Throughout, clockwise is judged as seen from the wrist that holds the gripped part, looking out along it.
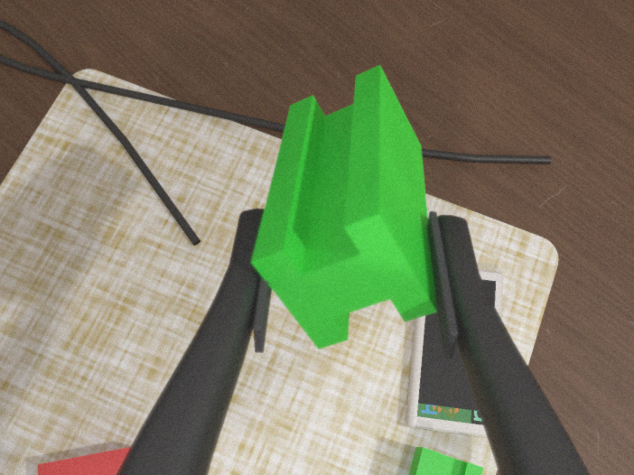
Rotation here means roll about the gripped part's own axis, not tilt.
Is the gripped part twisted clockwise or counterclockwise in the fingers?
Counterclockwise
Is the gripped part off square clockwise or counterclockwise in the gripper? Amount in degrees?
29° counterclockwise
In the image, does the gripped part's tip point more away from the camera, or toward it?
Away
